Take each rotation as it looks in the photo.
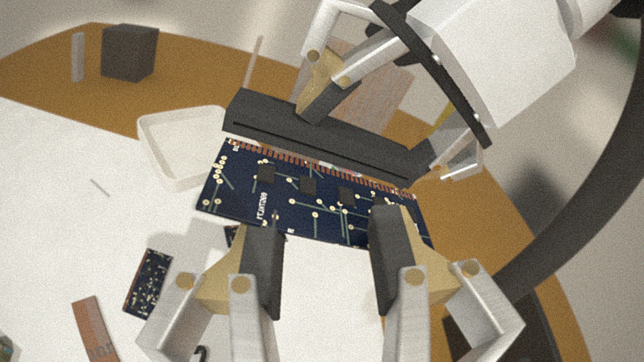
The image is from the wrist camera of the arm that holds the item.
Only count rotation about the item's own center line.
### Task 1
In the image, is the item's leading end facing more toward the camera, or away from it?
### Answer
away
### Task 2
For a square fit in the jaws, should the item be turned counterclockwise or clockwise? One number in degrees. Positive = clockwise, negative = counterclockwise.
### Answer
-25
